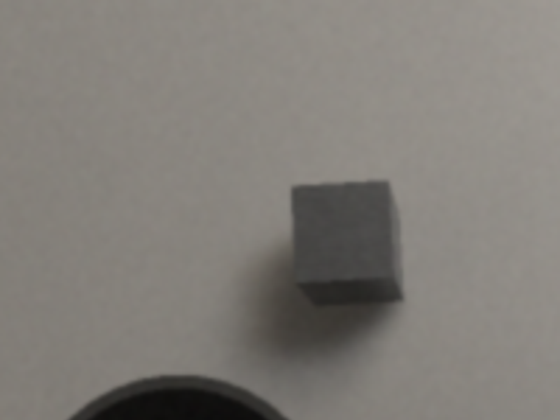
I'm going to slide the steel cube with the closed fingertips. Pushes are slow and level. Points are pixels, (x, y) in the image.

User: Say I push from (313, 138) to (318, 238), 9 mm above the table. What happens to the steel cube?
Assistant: It slides, and turns counterclockwise by about 25° (seen from above).
